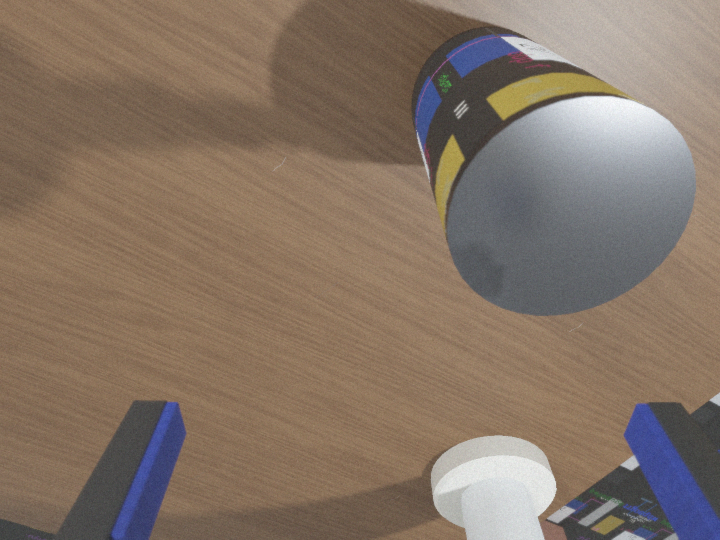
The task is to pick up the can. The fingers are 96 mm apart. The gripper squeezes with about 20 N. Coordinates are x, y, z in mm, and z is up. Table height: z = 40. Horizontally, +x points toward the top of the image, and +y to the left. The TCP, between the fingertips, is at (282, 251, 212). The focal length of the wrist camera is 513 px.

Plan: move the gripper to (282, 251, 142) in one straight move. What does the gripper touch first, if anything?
The can

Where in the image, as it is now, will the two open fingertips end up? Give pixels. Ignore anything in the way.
(245, 252) and (535, 253)

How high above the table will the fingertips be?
102 mm

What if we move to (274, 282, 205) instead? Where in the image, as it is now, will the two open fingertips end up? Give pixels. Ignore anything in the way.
(66, 420) and (473, 421)
